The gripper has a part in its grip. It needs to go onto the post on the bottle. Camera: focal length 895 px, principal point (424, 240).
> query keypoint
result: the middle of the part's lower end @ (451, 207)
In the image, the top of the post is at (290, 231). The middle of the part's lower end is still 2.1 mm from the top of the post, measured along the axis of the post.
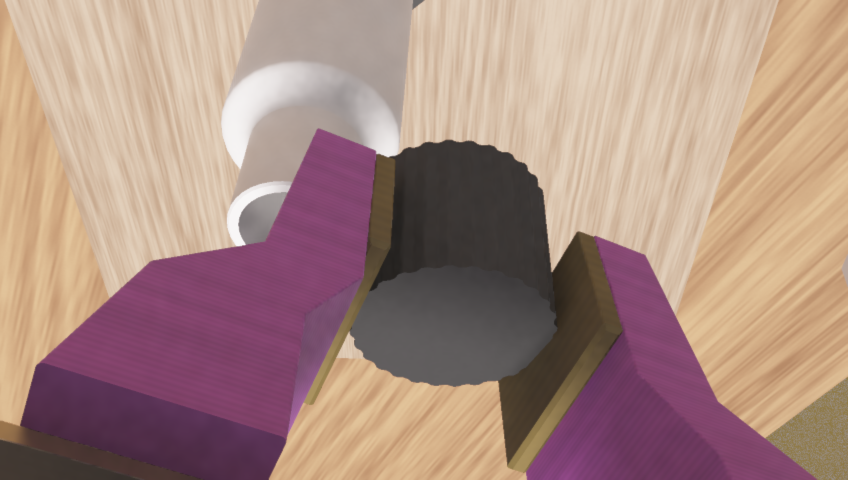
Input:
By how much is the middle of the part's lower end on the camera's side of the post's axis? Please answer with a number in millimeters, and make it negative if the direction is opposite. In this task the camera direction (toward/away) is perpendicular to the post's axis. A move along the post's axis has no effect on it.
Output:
9.5
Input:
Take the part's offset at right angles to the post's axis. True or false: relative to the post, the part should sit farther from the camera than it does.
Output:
True
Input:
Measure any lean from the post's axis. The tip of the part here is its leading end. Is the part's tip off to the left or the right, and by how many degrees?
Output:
The left, 2°
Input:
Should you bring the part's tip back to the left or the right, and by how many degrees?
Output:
The right, 2°
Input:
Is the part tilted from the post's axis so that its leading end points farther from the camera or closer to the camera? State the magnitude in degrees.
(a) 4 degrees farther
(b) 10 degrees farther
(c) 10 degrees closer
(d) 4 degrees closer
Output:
d
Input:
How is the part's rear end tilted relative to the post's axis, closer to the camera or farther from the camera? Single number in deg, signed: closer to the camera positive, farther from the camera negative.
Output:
-4
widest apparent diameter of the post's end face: 130 px
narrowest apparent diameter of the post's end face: 90 px
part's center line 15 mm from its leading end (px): (452, 306)
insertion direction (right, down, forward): [0.04, -0.70, 0.71]
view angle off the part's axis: 47 degrees
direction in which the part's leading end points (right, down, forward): [0.01, -0.75, 0.66]
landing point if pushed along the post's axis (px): (451, 196)
